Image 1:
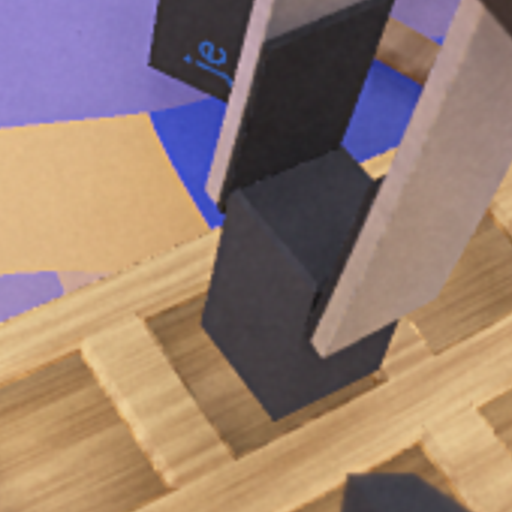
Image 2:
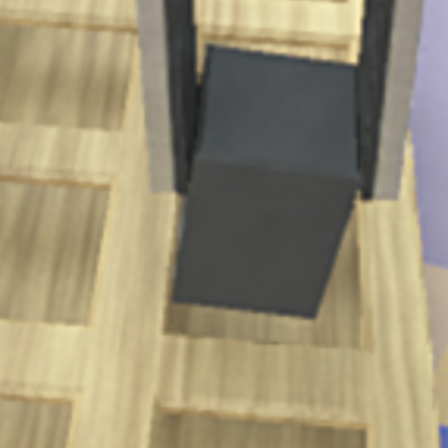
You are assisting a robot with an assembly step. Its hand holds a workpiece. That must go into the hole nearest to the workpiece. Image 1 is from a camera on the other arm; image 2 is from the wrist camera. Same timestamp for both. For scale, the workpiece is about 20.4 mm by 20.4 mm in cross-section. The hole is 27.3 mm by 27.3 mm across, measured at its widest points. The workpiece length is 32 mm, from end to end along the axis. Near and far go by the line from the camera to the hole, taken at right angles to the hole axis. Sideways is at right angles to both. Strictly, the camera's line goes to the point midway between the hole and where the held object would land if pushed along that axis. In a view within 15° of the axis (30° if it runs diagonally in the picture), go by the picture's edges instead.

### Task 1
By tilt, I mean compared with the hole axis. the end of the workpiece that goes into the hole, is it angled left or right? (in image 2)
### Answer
left
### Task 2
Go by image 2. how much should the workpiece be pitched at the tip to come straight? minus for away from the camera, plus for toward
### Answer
+2°
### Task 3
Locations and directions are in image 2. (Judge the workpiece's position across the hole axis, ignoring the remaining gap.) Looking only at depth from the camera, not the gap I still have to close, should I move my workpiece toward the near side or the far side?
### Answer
Toward the far side.
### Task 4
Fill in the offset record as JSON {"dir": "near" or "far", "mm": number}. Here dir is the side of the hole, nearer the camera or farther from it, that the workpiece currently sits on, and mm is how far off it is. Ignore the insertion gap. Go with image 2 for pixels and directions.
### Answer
{"dir": "near", "mm": 2.1}
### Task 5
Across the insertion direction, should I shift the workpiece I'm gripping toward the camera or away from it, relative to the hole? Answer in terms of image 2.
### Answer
I should shift it away from the camera.
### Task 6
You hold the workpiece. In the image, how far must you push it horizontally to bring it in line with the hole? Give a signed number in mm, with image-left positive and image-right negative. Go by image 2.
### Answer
-3.6 mm
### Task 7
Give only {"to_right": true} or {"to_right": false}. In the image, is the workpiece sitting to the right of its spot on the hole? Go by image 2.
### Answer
{"to_right": false}
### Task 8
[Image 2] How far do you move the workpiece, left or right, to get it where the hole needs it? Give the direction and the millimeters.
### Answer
3.6 mm right
